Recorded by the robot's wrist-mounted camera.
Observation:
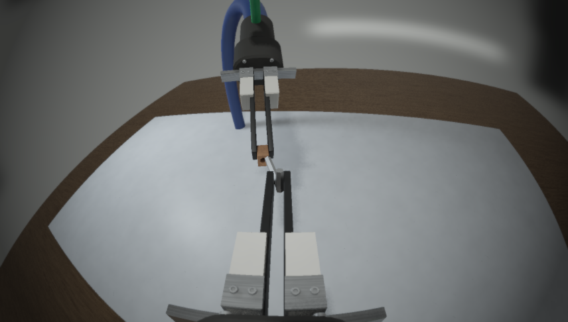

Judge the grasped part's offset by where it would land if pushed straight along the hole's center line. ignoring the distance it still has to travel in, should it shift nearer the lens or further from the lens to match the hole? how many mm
further from the lens, 4.4 mm

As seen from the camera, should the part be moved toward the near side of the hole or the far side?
far

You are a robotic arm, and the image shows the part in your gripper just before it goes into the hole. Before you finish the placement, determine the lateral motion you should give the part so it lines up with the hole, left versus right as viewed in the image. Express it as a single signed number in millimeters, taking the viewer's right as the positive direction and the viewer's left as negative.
-4.4 mm

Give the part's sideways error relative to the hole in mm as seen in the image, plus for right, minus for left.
+4.4 mm

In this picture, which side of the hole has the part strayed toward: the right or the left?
It has strayed toward the right.

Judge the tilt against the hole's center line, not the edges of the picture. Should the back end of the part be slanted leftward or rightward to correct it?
It should be slanted leftward.
